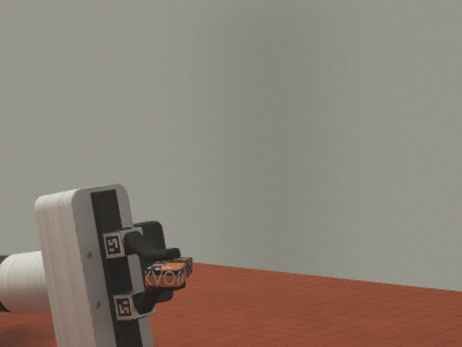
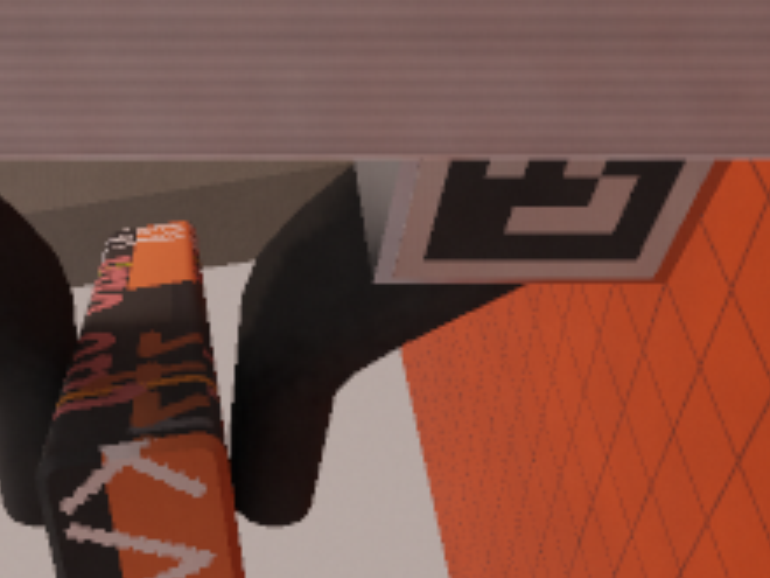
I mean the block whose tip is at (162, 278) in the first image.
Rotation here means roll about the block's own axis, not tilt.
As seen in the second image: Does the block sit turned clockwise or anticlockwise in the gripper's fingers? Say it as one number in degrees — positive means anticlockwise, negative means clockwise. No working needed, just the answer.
9
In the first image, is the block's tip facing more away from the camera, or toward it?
Toward
